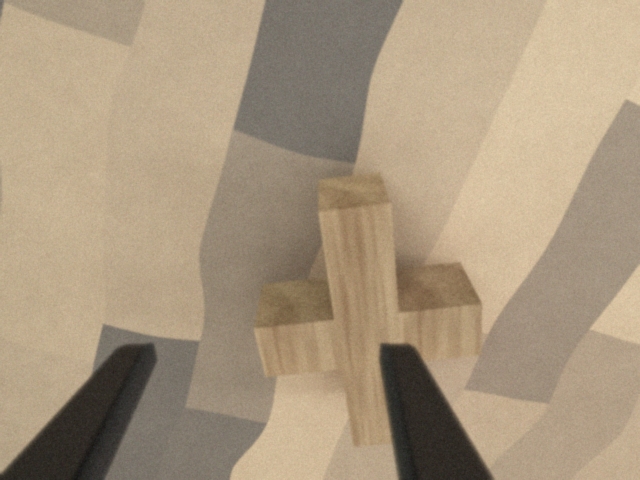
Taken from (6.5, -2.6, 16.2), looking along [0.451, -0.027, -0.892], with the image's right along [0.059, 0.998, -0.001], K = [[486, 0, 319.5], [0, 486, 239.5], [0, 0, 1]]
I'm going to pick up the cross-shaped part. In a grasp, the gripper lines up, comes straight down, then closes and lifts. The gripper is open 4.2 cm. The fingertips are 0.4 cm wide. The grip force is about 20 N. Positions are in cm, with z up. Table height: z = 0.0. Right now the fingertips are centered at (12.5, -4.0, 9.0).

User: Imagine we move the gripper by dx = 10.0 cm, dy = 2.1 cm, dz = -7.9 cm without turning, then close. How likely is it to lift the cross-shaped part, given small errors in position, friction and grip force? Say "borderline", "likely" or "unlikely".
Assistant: borderline

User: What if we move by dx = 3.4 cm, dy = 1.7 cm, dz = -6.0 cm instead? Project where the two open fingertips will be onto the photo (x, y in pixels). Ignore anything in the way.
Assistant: (284, 310) and (411, 310)

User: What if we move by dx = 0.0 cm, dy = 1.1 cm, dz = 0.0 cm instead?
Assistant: (213, 348) and (437, 348)

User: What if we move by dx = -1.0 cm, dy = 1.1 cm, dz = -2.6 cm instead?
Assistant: (228, 240) and (414, 240)

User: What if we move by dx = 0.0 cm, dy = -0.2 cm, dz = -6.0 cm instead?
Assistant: (211, 220) and (352, 220)

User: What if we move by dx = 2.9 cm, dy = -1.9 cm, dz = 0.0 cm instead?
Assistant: (98, 462) and (291, 461)

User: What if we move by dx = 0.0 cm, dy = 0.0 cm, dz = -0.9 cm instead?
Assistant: (169, 322) and (374, 322)
